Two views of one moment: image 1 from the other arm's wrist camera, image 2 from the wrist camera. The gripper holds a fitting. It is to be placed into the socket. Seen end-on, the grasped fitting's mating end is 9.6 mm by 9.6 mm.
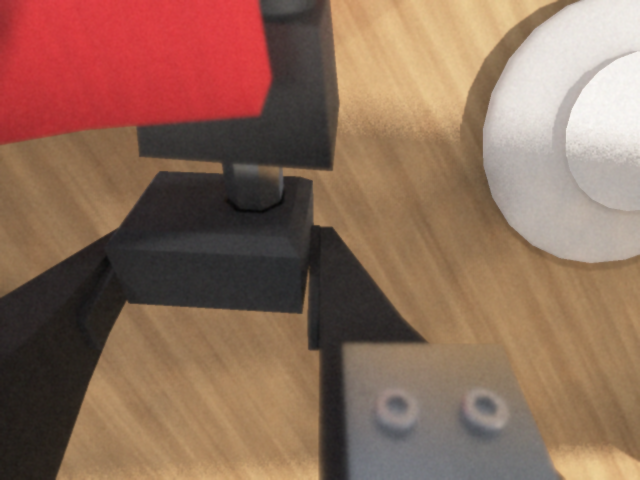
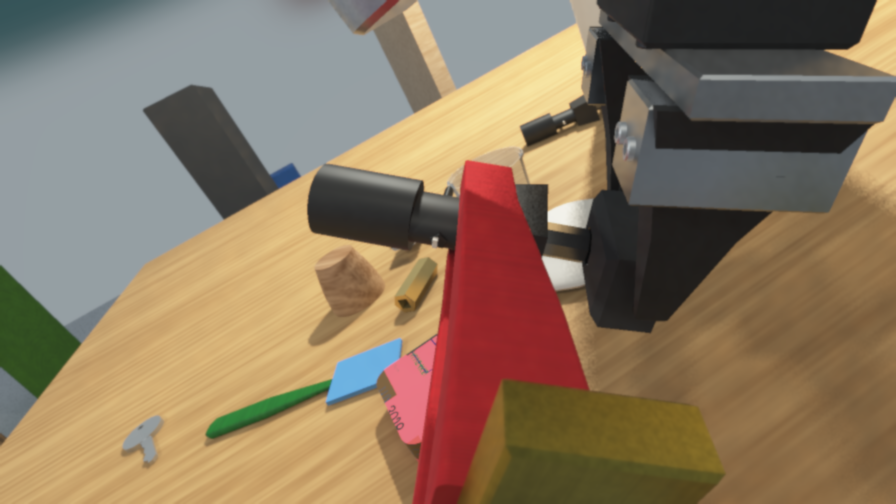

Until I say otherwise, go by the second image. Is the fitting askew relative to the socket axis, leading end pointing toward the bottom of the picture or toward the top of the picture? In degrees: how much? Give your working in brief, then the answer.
Leading end at (585, 246)
50 mm back along its center line: (416, 215)
If it were straight, that would be at (414, 229)
The difference has a component of 13.5 px toward the top of the picture
At about 3.37 px/mm, that's 13.5 / 3.37 = 4.0 mm
Its tail end leans asin(4.0 / 50) = 5° that way, so its leading end points toward the bottom of the picture
Answer: Down, 5 degrees

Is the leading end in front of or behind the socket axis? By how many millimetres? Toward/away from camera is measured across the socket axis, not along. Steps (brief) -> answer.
The second image: leading end at (585, 246), socket at (587, 246)
The first image: leading end at (255, 193), socket at (255, 195)
Let g be the gap along the axis, d the offset away from the second image's camera, and s the offset downward in the second image
s ≈ 0.0 mm
In the second image it looks 0.5 mm out along the axis: 0.98 g + 0.2 d = 0.5
In the first image it looks 0.0 mm across the axis (right is positive): 0.94 d - 0.35 s = 0.0
Solving: g = 0.5 mm, d = 0.0 mm
Answer: 0.0 mm

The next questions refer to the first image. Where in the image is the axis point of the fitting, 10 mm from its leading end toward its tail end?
(251, 144)

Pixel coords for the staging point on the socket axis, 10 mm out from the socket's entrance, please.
(249, 145)

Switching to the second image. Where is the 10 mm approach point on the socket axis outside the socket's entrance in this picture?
(552, 242)

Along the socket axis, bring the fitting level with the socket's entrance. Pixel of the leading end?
(587, 246)

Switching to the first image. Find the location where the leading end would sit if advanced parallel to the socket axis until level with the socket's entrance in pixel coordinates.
(255, 195)

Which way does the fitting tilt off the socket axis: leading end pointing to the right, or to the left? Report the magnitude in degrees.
Left, 1 degree
